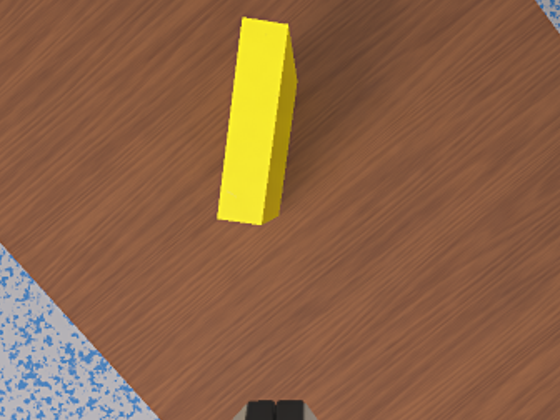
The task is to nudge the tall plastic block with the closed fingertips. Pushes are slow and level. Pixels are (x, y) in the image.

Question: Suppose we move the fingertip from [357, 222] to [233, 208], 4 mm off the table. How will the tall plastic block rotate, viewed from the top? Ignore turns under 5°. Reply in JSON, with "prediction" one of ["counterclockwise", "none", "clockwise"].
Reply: {"prediction": "clockwise"}
